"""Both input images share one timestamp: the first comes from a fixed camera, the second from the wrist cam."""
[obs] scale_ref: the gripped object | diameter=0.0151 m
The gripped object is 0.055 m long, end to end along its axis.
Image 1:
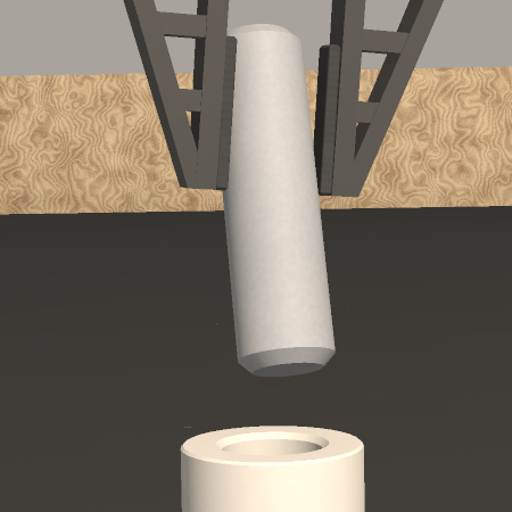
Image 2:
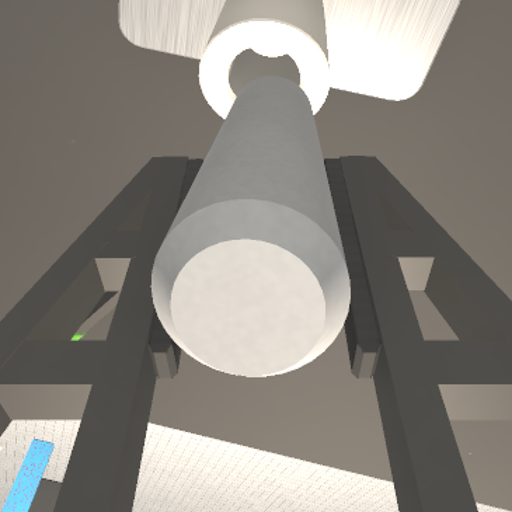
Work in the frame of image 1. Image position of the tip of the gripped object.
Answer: (287, 369)
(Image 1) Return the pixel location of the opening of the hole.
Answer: (272, 443)
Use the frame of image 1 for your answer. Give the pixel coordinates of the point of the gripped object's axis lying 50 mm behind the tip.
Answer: (257, 64)
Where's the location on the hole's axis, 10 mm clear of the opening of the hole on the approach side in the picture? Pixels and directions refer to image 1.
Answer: (270, 378)
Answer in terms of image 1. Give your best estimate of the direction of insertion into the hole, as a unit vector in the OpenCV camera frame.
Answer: [0.02, 1.00, 0.05]
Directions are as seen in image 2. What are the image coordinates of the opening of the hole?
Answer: (263, 80)
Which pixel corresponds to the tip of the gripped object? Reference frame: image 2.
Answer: (272, 112)
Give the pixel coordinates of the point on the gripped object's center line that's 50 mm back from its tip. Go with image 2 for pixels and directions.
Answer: (252, 269)
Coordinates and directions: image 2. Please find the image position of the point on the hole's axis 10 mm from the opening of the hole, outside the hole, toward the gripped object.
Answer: (259, 106)
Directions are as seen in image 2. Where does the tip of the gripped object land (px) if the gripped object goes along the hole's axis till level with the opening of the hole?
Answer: (275, 83)
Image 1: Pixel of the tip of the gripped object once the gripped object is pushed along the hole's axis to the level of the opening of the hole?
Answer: (289, 442)
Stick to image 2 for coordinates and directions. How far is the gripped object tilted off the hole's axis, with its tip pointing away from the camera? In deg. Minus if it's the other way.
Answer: 19.7
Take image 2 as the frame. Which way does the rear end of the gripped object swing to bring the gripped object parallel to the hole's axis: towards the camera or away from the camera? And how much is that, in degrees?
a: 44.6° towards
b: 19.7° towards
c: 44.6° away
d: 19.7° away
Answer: d
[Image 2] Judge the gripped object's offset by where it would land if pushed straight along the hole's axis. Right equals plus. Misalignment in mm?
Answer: 2.6 mm
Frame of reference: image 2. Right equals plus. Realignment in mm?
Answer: -2.6 mm
